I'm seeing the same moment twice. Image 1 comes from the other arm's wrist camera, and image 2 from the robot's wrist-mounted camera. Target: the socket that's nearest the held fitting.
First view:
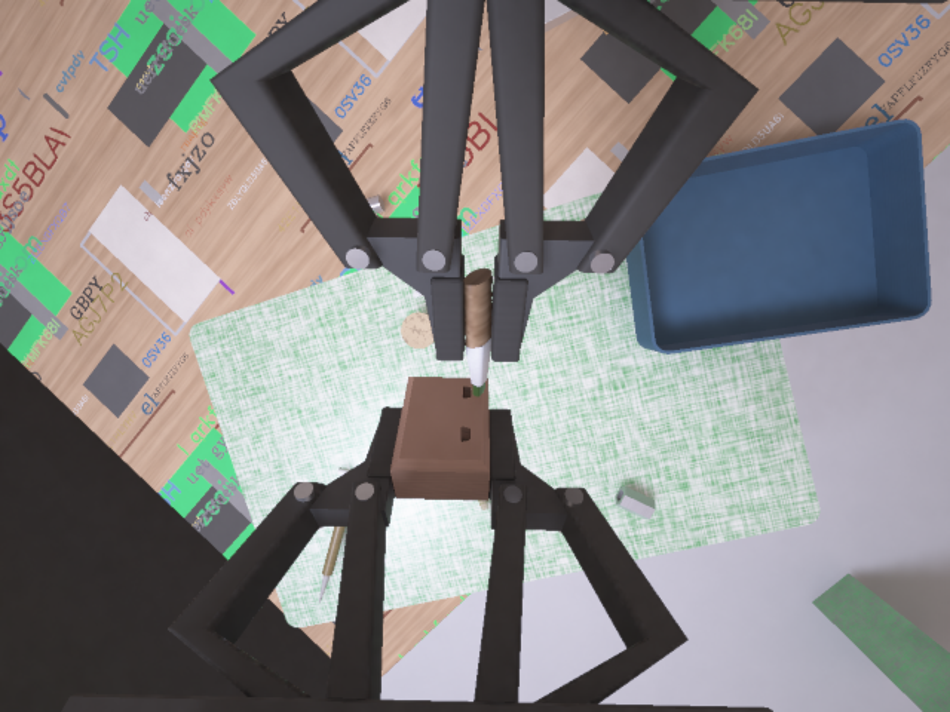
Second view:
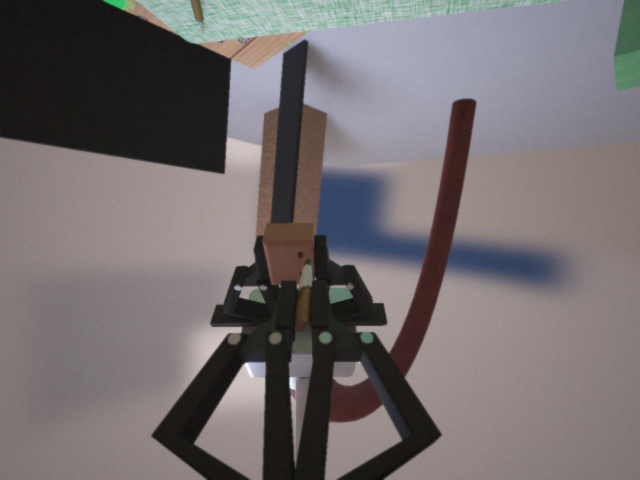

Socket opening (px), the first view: (467, 392)
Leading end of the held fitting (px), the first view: (479, 393)
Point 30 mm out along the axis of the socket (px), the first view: (467, 308)
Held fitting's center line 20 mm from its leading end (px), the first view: (478, 338)
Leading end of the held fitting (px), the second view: (307, 260)
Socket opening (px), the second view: (300, 255)
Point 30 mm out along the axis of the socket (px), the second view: (297, 304)
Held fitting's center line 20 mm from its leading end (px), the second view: (305, 291)
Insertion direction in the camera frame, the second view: [0.00, -0.66, 0.75]
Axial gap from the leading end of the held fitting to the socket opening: 2 mm
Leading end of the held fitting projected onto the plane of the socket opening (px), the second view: (307, 258)
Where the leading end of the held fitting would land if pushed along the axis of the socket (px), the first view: (479, 397)
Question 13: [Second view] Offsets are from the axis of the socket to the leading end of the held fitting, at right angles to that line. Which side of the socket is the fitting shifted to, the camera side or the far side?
The far side, 2 mm.
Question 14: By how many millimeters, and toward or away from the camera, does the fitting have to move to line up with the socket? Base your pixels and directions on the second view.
2 mm toward the camera.
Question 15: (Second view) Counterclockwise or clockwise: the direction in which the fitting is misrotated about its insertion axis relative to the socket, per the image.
clockwise
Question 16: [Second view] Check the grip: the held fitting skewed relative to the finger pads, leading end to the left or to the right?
Right
